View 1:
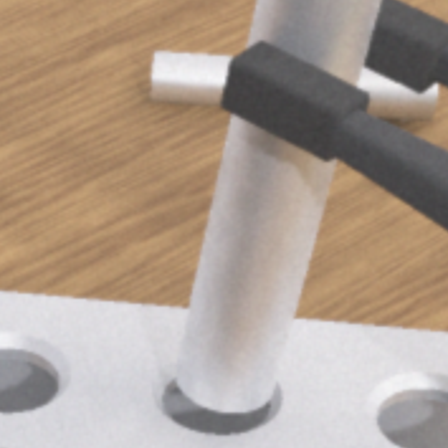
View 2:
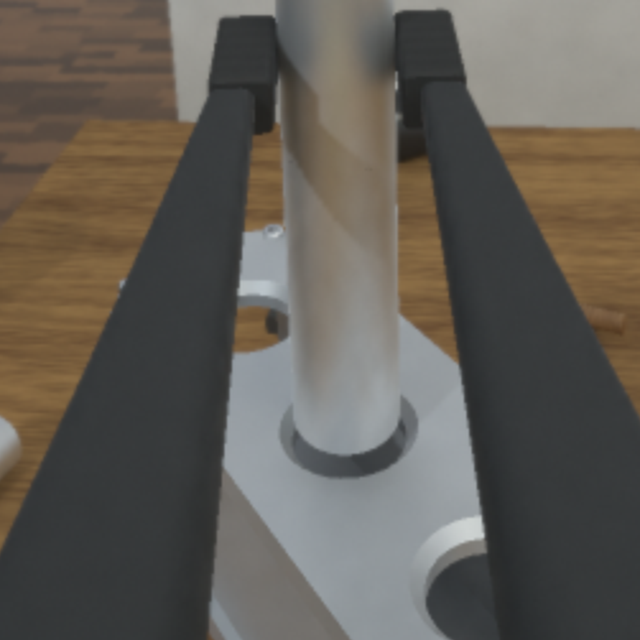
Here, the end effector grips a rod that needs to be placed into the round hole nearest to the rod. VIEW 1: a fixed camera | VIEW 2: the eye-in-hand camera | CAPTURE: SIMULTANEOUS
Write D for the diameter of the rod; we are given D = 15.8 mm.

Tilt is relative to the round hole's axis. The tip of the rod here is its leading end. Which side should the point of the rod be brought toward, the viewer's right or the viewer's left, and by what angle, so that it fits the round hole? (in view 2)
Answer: The viewer's right, 2°

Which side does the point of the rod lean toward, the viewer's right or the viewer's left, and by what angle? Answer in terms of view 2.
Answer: The viewer's left, 2°

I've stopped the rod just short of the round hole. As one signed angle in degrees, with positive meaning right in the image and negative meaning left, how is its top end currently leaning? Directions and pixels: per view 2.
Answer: 2°

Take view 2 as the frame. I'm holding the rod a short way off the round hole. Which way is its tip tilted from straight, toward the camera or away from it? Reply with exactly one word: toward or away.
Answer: away

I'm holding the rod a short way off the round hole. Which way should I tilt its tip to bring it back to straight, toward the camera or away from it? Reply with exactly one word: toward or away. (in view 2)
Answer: toward

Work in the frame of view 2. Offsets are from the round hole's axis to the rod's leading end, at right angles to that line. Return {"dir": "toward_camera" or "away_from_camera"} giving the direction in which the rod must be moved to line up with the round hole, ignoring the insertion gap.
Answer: {"dir": "away_from_camera"}

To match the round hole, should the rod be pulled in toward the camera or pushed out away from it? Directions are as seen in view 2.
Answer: Pushed out
